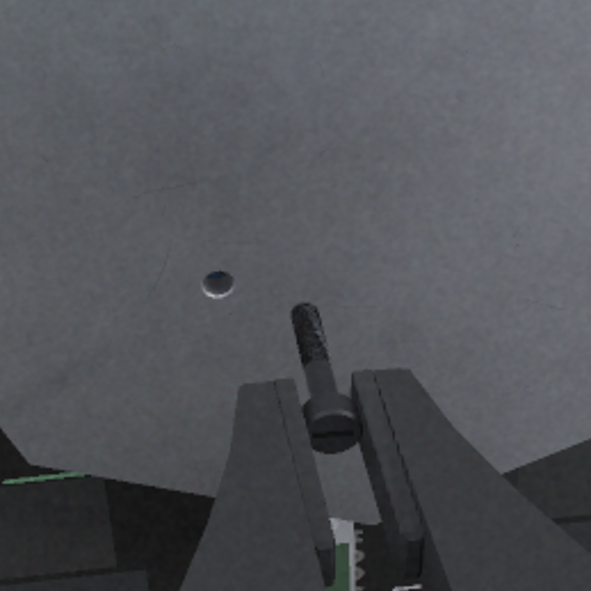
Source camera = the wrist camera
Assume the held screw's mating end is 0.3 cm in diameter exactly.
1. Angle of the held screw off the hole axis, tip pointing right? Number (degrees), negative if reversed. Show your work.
Tip at (304, 312)
10 mm back along its center line: (320, 378)
If it were straight, that would be at (324, 377)
The difference has a component of 4.3 px left
At about 10.18 px/mm, that's 4.3 / 10.18 = 0.4 mm
Its back end leans asin(0.4 / 10) = 2° that way, so its tip points right
So: 2
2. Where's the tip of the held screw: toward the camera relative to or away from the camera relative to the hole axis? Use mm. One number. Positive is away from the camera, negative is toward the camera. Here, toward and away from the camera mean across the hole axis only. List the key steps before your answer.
Tip at (304, 312), hole at (218, 284)
Gap along the axis ≈ 9.1 mm
Pushed straight in, it lands at (288, 259)
Its miss has a component of 7.9 px toward the camera
Scale that way ≈ 7.0 px/mm
Offset = 7.9 / 7.0 = 1.1 mm
So: -1.1
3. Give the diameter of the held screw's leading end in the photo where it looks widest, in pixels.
28 px
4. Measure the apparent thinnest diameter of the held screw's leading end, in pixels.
22 px
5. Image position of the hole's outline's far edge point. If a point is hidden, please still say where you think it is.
(221, 295)
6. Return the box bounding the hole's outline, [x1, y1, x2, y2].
[203, 272, 233, 296]
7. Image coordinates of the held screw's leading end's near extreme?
(301, 301)
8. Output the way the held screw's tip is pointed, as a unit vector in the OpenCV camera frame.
[0.01, -0.48, 0.88]
